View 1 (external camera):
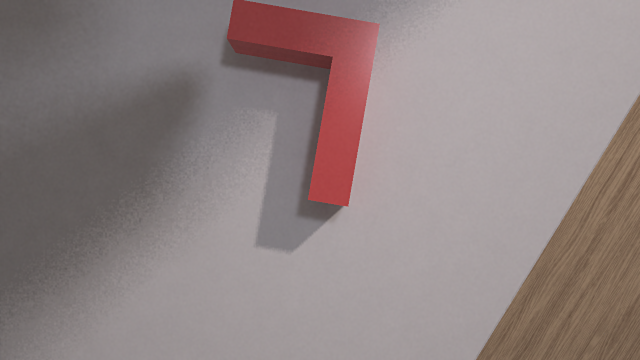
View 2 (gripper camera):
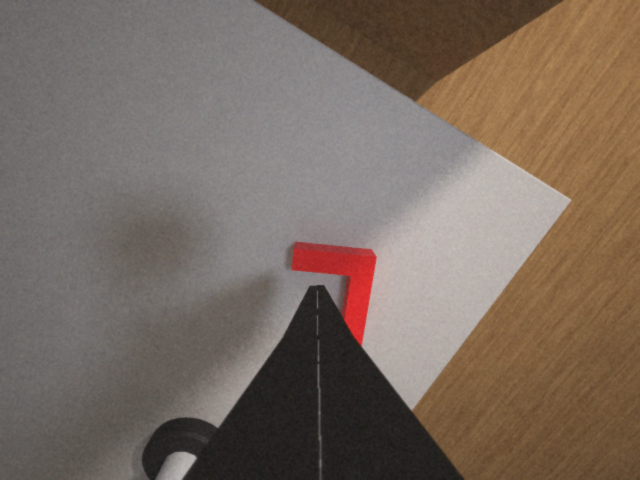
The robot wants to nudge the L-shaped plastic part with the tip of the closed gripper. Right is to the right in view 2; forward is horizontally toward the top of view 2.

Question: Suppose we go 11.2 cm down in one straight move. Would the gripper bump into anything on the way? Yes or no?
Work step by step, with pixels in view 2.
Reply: Path of the gripper's tip: (317, 297) to (316, 242)
Height above the table: 11.3 cm to 0.2 cm
After 9.1 cm, a finger hits the L-shaped plastic part at (320, 251).
Answer: Yes
